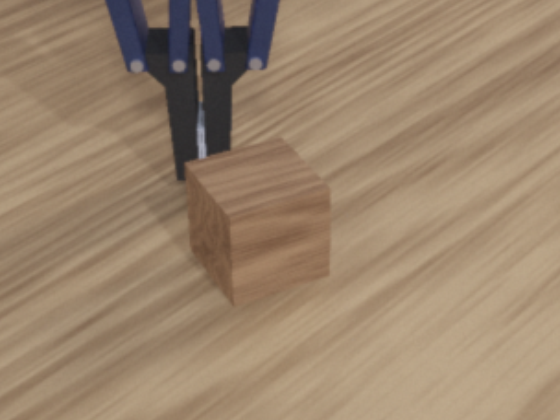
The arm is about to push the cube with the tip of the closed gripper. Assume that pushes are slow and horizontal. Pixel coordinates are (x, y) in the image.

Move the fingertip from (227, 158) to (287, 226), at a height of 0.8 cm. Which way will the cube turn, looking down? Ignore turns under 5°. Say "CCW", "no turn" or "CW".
CW
